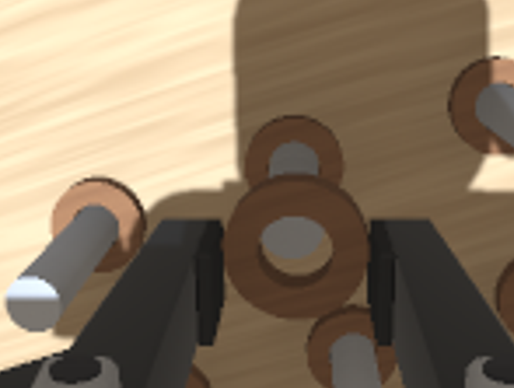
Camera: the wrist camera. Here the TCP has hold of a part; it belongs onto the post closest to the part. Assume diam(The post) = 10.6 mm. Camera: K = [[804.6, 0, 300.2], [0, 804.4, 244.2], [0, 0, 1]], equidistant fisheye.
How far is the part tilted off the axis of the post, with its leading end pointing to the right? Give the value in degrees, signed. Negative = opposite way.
4

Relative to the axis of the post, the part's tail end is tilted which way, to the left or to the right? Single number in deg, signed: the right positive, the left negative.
-4

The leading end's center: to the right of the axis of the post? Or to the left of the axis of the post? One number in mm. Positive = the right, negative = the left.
1.0

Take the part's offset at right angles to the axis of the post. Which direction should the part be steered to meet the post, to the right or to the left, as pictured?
It should be steered to the left.
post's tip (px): (291, 228)
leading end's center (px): (297, 240)
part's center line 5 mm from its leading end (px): (295, 251)
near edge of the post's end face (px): (292, 197)
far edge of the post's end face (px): (291, 259)
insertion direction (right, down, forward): [0.00, -0.30, 0.95]
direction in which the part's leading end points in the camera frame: [0.07, -0.33, 0.94]
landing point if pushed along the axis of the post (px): (297, 227)
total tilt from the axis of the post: 4°
